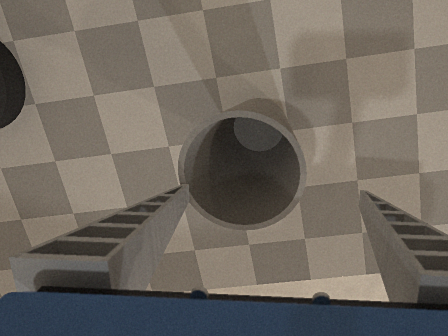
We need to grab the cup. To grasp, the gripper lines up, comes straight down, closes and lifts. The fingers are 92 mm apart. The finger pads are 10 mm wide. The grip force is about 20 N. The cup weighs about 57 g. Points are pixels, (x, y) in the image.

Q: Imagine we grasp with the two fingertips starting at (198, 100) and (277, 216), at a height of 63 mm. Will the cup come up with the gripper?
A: Yes
